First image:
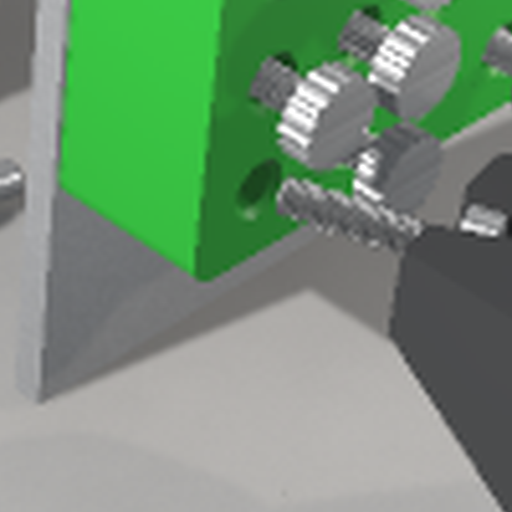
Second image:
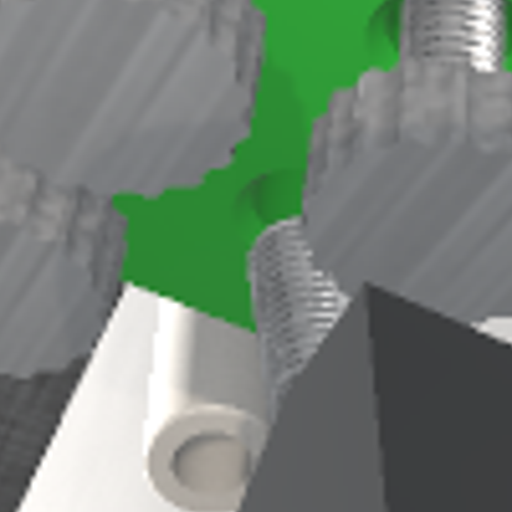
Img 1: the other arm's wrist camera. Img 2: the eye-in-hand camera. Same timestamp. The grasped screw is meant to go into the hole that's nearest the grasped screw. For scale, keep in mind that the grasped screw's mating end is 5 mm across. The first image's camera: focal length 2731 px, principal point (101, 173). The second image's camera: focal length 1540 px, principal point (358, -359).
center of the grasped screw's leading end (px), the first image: (282, 194)
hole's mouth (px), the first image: (258, 189)
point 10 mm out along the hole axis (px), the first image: (322, 229)
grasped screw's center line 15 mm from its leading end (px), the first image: (403, 235)
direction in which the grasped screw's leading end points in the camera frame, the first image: [-0.92, -0.32, 0.23]
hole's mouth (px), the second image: (309, 220)
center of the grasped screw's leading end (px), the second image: (296, 257)
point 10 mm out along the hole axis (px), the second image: (284, 400)
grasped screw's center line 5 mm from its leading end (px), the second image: (307, 321)
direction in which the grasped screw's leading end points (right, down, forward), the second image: [-0.15, -0.22, 0.96]
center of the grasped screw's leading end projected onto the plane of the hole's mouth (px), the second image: (303, 208)
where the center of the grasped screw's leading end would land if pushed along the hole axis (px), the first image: (263, 182)
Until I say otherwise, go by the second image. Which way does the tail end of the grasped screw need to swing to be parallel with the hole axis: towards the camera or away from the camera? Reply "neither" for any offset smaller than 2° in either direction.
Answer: away
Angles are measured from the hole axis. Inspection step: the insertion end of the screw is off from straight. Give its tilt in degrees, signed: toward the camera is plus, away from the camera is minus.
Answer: -21°
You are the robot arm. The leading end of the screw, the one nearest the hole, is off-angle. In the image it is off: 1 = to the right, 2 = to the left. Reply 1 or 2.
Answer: 2
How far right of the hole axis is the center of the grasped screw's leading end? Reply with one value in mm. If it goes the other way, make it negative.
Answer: -0.4
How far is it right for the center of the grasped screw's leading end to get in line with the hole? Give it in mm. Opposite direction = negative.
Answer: 0.4
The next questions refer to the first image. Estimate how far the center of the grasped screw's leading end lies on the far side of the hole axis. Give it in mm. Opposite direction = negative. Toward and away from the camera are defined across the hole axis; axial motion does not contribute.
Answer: 0.0
